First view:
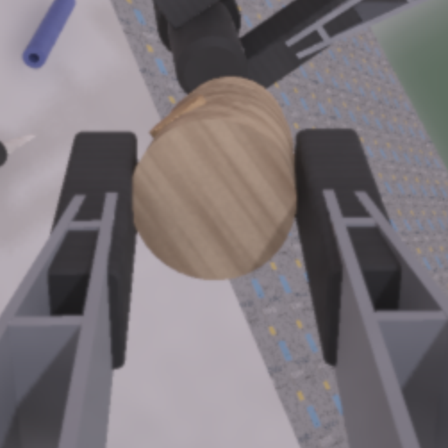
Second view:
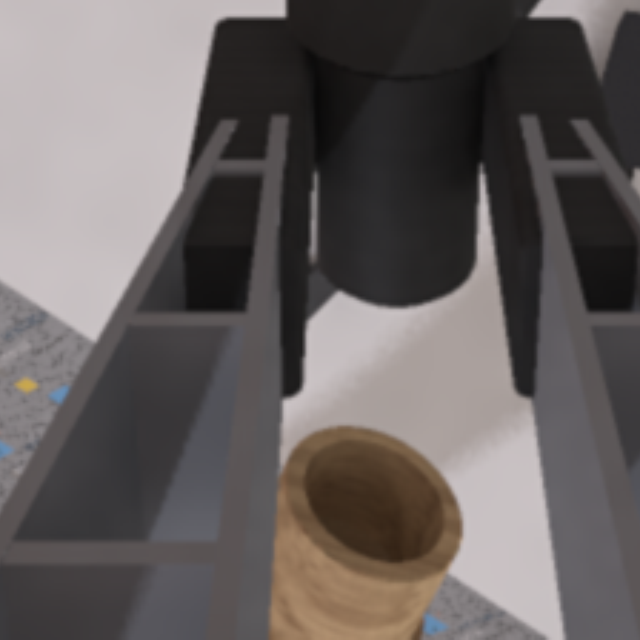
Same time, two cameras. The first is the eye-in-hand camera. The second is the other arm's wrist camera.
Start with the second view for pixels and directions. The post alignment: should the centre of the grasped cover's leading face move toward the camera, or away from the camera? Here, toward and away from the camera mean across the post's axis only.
Away
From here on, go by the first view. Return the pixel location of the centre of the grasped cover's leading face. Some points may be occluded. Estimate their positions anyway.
(230, 131)
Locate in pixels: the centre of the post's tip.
(212, 72)
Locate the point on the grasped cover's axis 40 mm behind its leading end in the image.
(217, 183)
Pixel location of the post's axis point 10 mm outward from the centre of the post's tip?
(218, 91)
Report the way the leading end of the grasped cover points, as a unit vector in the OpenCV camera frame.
[0.08, -0.15, 0.99]
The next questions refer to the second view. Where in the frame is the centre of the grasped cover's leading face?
(374, 498)
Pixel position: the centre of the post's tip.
(396, 266)
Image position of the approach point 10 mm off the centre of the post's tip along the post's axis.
(394, 338)
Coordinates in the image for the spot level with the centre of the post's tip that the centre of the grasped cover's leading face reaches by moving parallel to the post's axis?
(377, 273)
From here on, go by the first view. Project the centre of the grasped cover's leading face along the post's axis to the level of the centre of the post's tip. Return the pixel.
(212, 63)
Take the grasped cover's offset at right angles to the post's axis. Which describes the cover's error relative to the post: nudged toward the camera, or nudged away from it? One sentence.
It's nudged toward the camera.
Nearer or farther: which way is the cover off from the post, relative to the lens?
Nearer
